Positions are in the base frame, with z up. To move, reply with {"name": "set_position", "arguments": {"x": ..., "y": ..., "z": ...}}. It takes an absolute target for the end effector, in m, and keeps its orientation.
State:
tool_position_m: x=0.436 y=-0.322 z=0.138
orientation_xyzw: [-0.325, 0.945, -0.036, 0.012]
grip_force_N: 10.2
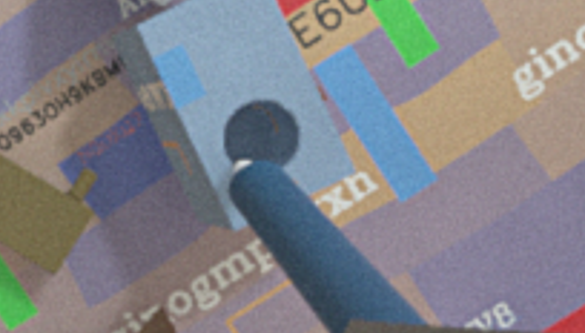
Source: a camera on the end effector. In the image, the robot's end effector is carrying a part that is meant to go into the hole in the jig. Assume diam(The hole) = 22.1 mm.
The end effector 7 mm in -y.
{"name": "set_position", "arguments": {"x": 0.436, "y": -0.329, "z": 0.138}}
